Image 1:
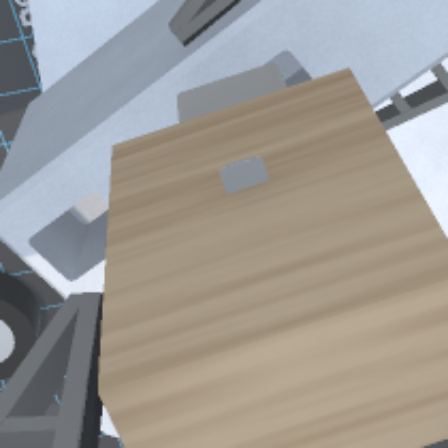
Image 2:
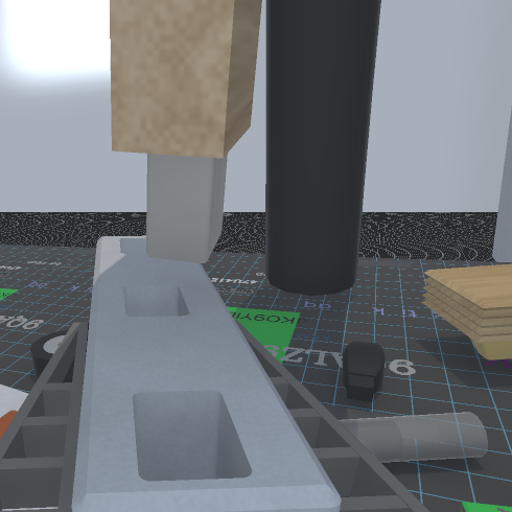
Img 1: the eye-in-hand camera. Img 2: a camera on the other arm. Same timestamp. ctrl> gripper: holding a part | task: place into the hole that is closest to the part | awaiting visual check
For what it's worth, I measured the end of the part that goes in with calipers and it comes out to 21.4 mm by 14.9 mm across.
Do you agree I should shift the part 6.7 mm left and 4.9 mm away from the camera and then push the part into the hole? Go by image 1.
Not yet. That move goes the wrong way. Swing the part's tail end 5° left and 4° away from the camera, pivoting on its tip. Twist it 21° counterclockwise, as seen from its tail end. Shift the part 6.7 mm right and 4.9 mm away from the camera. Then guide it straight in.

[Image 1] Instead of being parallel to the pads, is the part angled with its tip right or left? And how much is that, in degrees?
left, 2°

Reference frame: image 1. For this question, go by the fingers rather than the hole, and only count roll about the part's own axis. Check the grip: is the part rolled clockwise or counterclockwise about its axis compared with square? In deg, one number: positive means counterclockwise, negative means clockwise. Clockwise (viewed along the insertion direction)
17
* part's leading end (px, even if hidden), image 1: [236, 109]
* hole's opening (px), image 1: [268, 103]
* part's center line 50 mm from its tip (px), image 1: [263, 218]
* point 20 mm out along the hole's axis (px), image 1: [270, 144]
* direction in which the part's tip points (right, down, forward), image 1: [-0.12, -0.46, 0.88]
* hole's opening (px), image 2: [154, 299]
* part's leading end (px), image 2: [185, 245]
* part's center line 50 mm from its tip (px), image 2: [195, 23]
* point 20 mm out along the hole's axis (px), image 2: [155, 222]
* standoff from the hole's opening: 13.5 mm
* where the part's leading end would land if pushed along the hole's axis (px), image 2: [184, 295]
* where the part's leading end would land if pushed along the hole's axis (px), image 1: [236, 82]
